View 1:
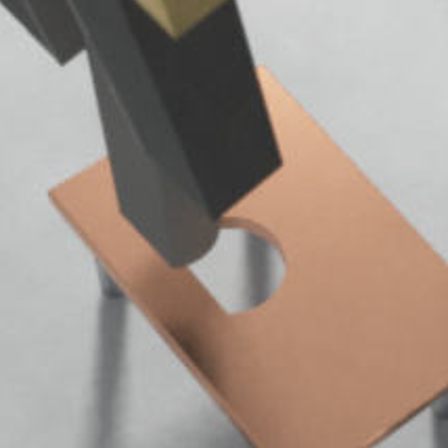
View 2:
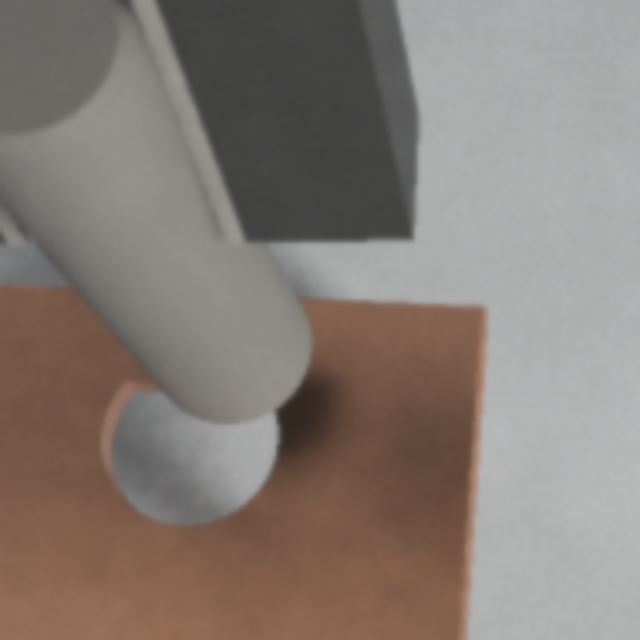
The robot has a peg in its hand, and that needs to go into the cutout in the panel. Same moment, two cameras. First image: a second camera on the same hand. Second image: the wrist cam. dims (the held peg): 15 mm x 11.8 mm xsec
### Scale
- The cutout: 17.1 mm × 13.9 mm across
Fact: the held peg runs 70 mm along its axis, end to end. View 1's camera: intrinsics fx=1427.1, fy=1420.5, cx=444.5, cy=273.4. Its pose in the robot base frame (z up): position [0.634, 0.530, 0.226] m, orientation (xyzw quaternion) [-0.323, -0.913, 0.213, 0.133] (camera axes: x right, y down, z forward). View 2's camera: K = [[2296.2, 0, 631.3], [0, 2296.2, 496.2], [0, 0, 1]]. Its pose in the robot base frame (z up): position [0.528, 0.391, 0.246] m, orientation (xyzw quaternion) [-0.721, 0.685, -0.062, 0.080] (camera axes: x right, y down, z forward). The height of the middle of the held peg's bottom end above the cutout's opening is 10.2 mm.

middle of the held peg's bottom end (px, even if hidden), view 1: [169, 227]
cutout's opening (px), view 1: [229, 264]
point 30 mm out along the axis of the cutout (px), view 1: [224, 158]
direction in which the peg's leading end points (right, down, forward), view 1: [-0.10, 0.46, 0.88]
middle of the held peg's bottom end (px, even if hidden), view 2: [232, 348]
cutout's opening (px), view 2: [189, 438]
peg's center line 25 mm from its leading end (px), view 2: [173, 263]
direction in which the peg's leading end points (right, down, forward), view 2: [0.02, 0.22, 0.98]
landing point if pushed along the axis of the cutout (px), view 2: [252, 376]
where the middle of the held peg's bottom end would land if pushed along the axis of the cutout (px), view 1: [173, 260]

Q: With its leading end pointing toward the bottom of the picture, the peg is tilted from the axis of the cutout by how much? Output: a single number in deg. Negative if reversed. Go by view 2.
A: +1

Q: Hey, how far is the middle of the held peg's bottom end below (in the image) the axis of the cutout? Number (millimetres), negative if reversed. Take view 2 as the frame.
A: -6.1

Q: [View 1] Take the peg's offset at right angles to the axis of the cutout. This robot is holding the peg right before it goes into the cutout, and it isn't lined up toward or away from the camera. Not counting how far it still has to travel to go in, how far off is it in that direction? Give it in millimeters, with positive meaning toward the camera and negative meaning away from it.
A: -1.4 mm

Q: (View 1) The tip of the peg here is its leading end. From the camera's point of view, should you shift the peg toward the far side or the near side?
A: The near side
